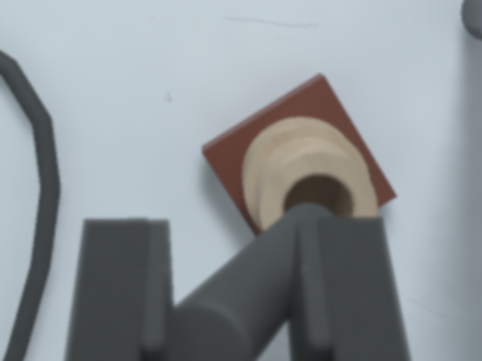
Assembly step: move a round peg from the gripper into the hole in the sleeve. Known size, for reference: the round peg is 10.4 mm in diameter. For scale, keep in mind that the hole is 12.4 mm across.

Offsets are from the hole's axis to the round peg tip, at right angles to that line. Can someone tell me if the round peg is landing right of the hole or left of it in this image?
It's landing left of it.

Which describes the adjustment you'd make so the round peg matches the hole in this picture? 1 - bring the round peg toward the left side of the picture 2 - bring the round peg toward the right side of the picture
2

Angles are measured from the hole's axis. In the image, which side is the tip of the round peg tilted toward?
Right

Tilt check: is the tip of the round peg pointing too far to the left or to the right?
right

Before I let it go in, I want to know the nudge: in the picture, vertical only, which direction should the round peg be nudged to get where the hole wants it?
Up

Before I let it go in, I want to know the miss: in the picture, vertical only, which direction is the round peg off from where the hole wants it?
Down

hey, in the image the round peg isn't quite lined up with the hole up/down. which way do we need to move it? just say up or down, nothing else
up
